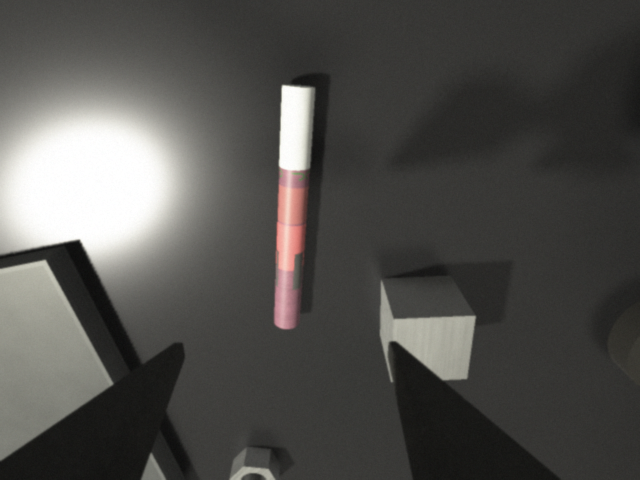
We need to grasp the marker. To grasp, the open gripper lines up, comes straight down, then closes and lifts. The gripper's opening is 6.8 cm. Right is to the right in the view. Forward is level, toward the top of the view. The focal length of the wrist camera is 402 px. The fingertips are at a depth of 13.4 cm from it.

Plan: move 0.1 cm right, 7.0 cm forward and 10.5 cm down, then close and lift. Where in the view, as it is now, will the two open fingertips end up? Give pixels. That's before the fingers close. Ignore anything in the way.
(229, 99) and (365, 99)

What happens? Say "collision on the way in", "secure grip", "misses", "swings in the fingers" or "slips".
secure grip
